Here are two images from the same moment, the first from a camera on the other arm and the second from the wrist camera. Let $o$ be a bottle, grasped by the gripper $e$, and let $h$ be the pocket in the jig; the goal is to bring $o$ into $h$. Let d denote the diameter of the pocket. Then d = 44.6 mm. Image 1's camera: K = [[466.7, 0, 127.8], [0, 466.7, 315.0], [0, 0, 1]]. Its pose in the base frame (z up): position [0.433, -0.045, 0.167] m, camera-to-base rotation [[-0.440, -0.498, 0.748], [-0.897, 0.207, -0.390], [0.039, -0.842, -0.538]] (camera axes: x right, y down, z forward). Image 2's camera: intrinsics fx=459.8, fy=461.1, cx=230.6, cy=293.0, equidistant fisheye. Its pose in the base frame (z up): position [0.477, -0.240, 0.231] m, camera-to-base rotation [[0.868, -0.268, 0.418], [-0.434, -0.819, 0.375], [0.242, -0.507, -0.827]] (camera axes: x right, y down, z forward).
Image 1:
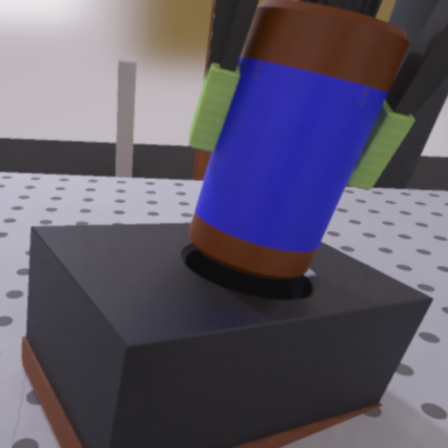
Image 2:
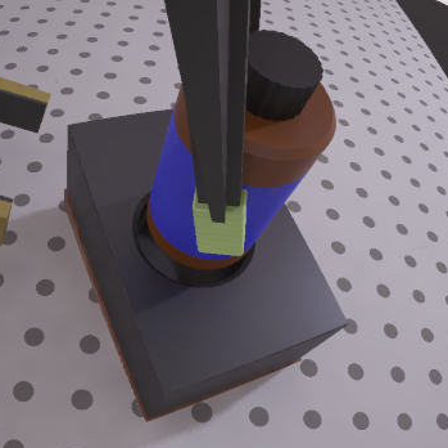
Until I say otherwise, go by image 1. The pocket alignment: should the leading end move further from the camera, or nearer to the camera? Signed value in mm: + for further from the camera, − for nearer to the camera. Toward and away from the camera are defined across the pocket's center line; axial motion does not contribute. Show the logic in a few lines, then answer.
Image 1: leading end at (245, 253), pocket at (249, 266)
Image 2: leading end at (201, 220), pocket at (195, 230)
Let g be the gap along the axis, d the offset away from image 1's camera, and s the offset to the right in image 1
s ≈ -2.5 mm
In image 1 it looks 3.9 mm out along the axis: 0.94 g + 0.35 d = 3.9
In image 2 it looks 0.6 mm across the axis (right is positive): 1.0 d - 0.05 s = 0.6
Solving: g = 4.0 mm, d = 0.5 mm
Answer: -0.5
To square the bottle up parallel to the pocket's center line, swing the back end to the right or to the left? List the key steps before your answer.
Leading end at (245, 253)
50 mm back along its center line: (303, 97)
If it were straight, that would be at (291, 95)
The difference has a component of 12.3 px to the right
At about 3.52 px/mm, that's 12.3 / 3.52 = 3.5 mm
Its back end leans asin(3.5 / 50) = 4° that way, so its leading end points to the left
Answer: left
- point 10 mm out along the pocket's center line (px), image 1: (257, 239)
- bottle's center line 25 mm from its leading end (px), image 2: (218, 184)
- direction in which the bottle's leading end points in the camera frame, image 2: [-0.29, 0.34, 0.90]
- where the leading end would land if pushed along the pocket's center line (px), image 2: (198, 225)
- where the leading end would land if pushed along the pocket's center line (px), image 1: (242, 264)
